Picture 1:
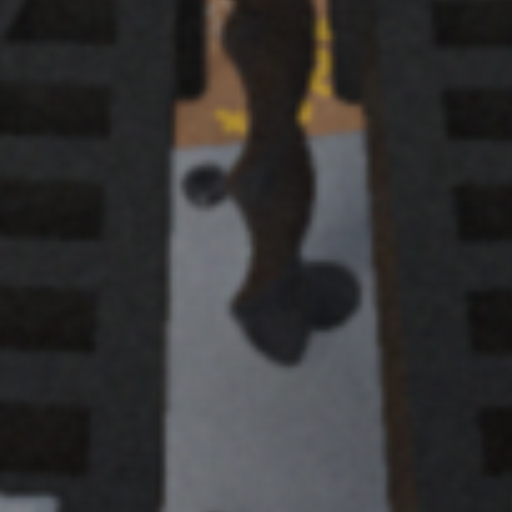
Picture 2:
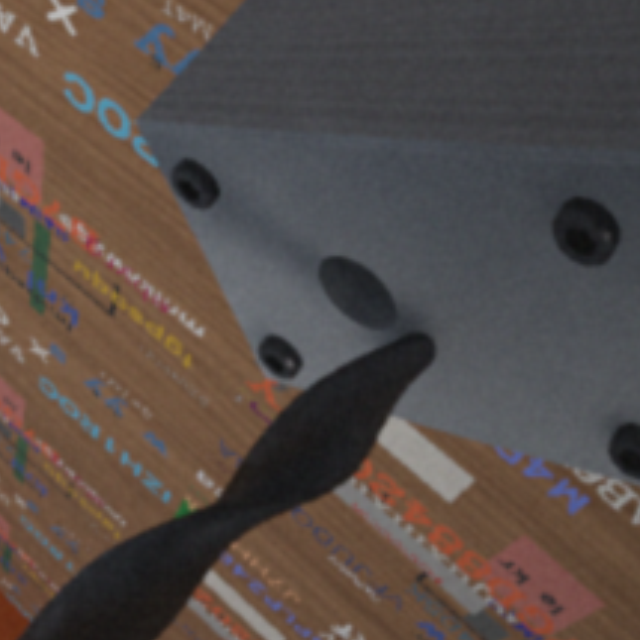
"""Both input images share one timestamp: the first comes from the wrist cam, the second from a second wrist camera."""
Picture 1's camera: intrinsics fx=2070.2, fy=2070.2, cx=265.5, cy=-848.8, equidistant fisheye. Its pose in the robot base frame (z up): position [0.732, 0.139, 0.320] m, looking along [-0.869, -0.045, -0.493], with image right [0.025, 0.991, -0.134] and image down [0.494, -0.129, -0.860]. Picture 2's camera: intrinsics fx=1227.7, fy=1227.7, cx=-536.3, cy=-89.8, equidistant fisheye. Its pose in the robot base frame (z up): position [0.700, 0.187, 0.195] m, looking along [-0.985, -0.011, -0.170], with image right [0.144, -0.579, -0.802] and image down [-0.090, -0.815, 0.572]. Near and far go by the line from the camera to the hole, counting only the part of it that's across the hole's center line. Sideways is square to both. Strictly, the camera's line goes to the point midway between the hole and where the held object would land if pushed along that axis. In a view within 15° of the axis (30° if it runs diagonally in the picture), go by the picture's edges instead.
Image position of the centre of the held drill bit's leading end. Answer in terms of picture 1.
(270, 339)

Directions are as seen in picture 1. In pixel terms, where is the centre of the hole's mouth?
(319, 295)

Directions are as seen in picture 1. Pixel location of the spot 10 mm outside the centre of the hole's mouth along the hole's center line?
(306, 244)

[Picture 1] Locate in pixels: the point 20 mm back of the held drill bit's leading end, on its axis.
(269, 217)

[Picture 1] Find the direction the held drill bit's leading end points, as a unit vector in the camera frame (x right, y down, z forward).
[0.00, 0.91, 0.42]

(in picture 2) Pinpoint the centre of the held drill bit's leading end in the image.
(411, 354)

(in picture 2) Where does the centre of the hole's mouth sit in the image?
(357, 293)

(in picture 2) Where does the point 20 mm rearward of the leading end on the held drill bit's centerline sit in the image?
(224, 522)

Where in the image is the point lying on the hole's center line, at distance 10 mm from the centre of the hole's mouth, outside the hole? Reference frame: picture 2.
(281, 387)

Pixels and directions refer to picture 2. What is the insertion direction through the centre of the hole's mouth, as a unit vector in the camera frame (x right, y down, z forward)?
[0.80, -0.57, 0.17]

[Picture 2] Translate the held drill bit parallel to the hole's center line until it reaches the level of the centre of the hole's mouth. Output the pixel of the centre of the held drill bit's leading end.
(418, 344)

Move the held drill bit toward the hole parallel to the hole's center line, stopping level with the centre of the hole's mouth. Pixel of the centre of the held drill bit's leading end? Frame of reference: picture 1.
(272, 344)

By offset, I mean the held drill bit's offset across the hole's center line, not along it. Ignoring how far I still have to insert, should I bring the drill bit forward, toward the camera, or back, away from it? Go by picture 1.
I should bring it back.

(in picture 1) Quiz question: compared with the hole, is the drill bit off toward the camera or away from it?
Toward it

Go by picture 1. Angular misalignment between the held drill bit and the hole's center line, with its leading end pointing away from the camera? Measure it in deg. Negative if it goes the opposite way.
-3

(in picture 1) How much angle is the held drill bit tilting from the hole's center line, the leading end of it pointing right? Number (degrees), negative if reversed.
-8

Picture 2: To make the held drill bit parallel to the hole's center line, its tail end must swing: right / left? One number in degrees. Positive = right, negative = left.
+9

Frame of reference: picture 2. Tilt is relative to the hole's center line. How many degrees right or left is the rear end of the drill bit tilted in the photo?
9° left.
